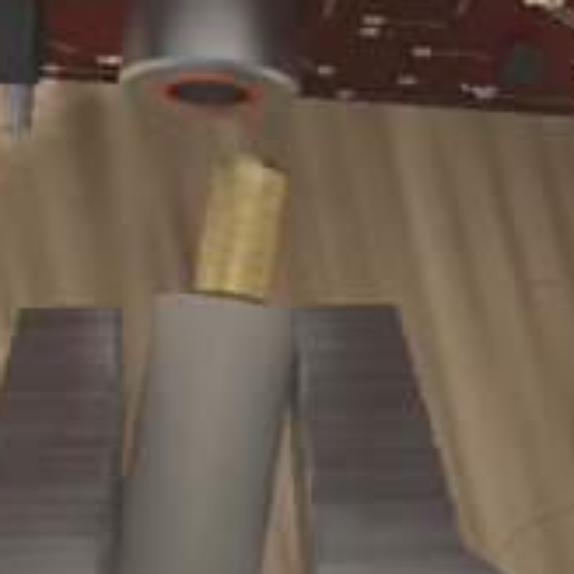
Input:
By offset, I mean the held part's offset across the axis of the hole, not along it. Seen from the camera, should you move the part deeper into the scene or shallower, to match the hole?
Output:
Shallower
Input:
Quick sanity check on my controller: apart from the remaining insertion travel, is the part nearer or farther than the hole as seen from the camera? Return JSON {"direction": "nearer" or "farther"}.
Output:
{"direction": "farther"}
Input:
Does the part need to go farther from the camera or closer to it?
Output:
Closer to the camera, by 4.4 mm.
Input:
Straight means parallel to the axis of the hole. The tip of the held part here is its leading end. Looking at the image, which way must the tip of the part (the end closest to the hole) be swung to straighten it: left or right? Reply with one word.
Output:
left
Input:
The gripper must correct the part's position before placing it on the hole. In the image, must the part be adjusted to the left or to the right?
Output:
To the left
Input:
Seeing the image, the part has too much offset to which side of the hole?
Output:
The right
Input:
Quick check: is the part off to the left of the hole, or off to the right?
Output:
It's off to the right.
